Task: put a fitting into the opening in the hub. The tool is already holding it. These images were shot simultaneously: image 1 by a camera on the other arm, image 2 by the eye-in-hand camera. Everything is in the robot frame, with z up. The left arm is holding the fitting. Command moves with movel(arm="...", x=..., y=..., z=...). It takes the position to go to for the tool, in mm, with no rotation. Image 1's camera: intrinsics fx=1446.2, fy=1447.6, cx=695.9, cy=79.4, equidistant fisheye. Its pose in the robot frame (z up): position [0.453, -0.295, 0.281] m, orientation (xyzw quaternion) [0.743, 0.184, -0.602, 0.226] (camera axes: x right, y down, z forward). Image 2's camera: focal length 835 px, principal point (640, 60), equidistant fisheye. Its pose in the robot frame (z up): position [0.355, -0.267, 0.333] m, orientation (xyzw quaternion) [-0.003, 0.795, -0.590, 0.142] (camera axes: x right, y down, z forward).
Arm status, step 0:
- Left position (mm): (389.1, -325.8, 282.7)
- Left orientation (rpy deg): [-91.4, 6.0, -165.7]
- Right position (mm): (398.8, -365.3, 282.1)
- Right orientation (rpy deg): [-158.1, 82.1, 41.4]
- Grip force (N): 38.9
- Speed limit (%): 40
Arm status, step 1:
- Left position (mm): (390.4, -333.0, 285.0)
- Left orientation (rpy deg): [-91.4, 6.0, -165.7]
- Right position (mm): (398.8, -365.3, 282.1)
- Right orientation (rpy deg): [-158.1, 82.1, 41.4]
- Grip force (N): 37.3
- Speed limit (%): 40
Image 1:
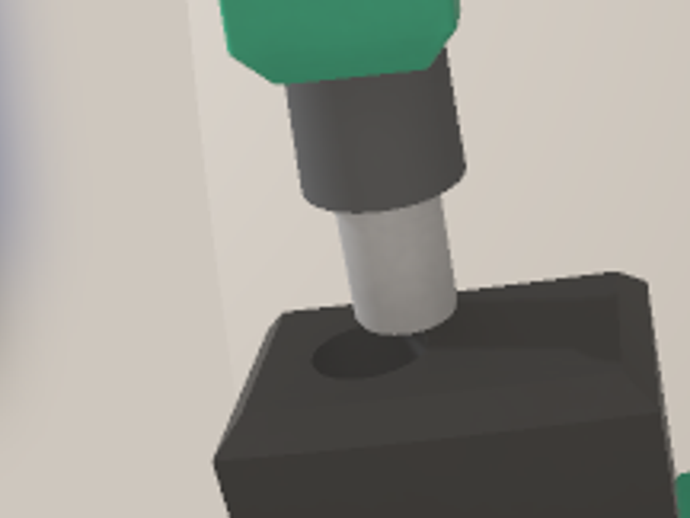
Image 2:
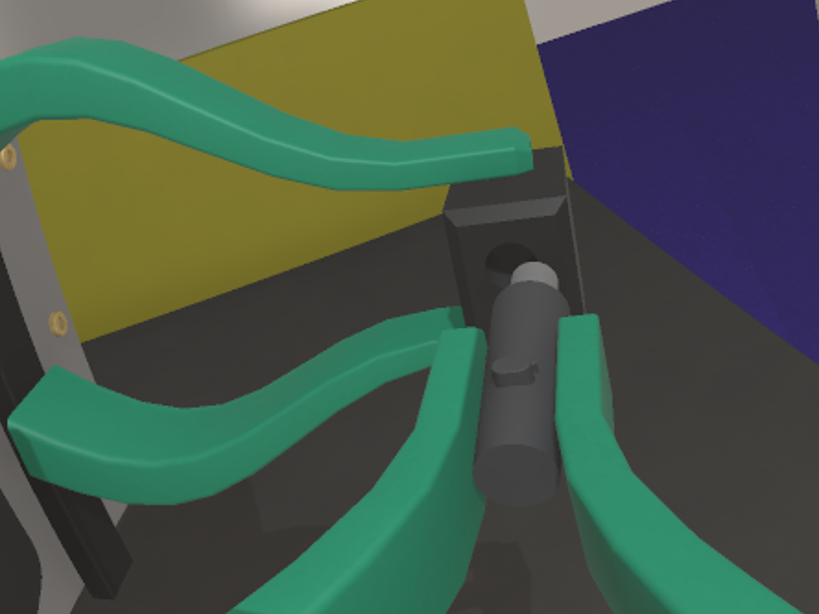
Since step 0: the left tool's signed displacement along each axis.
(1.3, -7.2, 2.3)
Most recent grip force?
37.3 N
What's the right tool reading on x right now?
398.8
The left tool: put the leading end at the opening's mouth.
movel(arm="left", x=392.9, y=-333.3, z=287.2)
